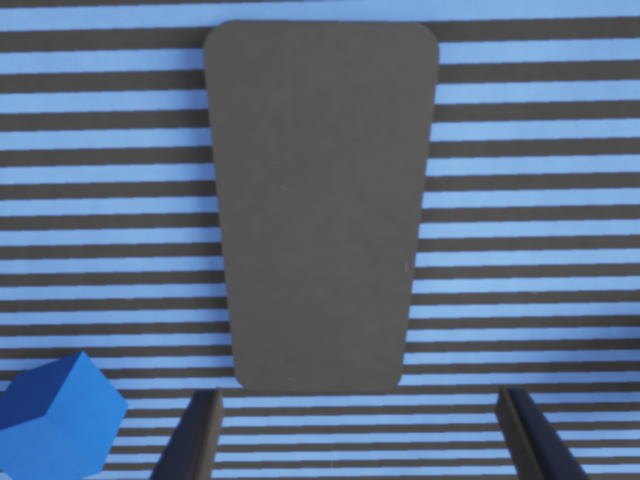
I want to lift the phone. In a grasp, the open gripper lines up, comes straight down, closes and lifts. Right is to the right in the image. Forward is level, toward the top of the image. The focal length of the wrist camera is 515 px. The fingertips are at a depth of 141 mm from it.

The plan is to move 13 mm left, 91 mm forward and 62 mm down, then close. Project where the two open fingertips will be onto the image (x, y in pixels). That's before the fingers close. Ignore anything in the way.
(183, 12) and (441, 10)

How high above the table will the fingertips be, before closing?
4 mm

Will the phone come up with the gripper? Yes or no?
No

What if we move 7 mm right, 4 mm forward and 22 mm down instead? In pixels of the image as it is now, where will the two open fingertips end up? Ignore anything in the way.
(258, 336) and (501, 335)

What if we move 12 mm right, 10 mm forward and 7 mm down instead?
(268, 354) and (539, 354)

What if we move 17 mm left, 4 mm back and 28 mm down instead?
(186, 342) and (418, 341)
